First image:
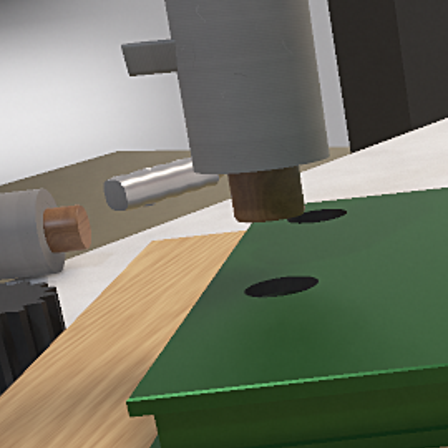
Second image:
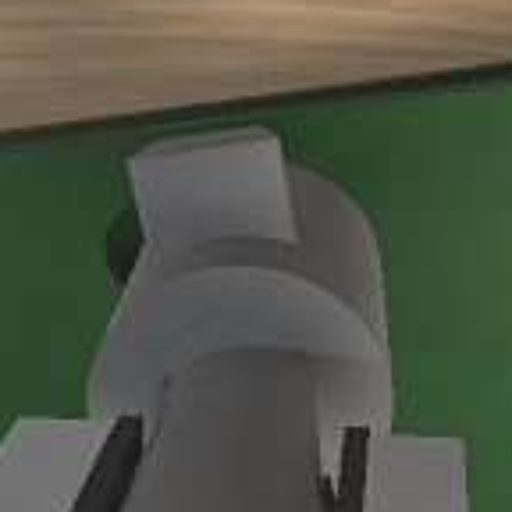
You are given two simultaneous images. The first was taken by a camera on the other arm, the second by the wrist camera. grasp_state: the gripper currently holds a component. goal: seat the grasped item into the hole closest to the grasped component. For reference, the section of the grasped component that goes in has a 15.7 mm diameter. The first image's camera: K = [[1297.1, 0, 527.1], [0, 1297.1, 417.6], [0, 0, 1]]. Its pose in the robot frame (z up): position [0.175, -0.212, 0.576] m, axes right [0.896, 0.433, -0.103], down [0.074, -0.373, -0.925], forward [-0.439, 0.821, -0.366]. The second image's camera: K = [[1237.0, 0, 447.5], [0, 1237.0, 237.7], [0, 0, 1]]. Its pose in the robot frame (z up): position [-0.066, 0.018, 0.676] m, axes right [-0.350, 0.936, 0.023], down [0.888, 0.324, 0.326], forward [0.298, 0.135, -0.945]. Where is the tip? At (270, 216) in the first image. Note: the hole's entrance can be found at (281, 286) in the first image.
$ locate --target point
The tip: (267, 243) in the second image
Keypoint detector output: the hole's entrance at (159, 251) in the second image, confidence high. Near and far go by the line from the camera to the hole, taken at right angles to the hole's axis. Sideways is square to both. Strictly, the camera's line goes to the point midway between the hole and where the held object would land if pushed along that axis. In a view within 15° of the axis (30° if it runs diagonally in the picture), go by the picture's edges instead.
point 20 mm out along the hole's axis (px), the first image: (265, 194)
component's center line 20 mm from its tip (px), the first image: (256, 125)
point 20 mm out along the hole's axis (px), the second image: (128, 303)
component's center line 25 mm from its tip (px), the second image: (256, 315)
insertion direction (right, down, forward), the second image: [-0.02, -0.33, 0.94]
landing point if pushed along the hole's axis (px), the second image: (277, 216)
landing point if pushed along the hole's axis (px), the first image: (279, 266)
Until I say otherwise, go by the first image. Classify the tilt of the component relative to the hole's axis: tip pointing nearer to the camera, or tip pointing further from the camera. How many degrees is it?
nearer, 3°
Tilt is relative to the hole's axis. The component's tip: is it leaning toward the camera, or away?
toward
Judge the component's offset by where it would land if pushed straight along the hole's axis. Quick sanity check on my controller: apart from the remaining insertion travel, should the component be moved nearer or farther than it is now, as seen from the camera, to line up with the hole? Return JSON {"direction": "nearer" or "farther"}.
{"direction": "nearer"}
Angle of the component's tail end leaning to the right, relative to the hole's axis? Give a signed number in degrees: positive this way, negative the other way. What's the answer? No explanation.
1
